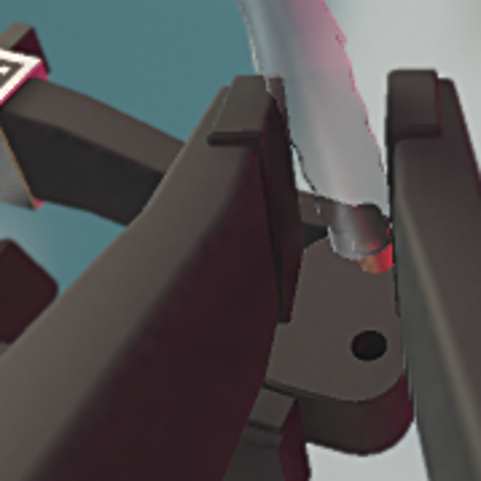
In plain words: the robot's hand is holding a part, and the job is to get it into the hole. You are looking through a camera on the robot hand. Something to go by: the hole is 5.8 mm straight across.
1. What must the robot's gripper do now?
Tilt the part's tail end 10.9° to the right and 11.1° nearer to the camera, pivoting on its leading end. Move the part 3 mm to the left and 4 mm further from the camera. Then guide it straight in.
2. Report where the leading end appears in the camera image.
(378, 261)
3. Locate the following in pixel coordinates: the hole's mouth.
(369, 345)
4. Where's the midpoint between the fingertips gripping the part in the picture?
(344, 163)
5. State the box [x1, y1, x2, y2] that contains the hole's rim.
[350, 330, 387, 361]
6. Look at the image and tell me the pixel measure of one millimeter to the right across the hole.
6.4
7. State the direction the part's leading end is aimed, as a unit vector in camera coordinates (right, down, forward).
[0.23, 0.79, 0.57]
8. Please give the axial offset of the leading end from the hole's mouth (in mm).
26
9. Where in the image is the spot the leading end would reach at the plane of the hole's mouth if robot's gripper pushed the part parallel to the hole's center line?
(390, 366)
